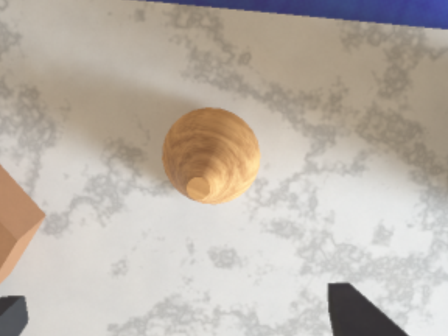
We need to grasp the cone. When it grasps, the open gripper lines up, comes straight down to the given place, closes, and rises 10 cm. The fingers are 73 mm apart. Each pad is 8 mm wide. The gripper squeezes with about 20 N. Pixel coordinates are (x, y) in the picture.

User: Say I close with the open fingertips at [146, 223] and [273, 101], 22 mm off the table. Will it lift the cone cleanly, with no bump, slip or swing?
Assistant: Yes
